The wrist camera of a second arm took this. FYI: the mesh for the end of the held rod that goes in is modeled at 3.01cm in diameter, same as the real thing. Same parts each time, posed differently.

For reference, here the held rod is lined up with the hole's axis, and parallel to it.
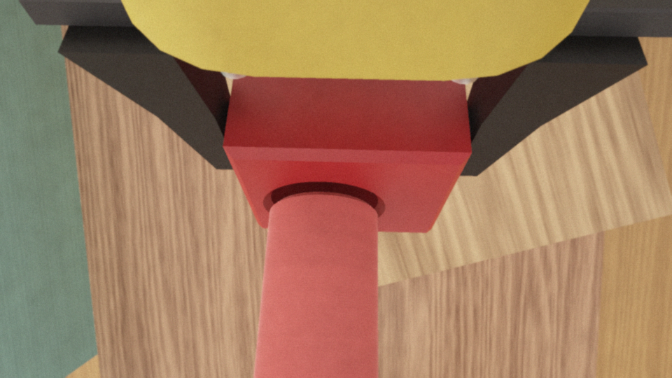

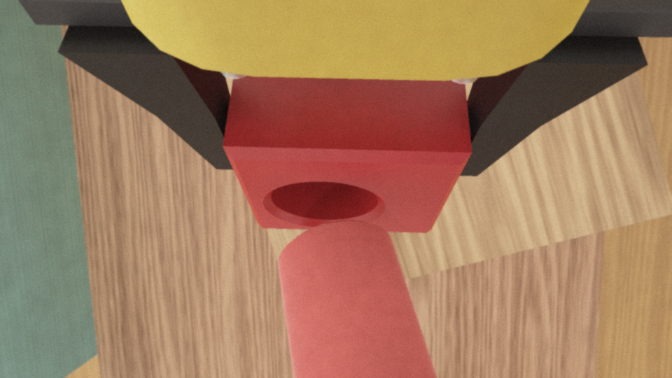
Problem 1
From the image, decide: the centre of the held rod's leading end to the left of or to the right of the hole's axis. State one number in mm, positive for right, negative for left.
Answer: 3.4
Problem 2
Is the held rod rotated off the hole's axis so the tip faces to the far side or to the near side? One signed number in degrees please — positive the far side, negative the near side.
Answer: 15
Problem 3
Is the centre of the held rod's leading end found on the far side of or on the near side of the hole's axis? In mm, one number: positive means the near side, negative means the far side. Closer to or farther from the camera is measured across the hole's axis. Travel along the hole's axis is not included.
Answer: 4.6
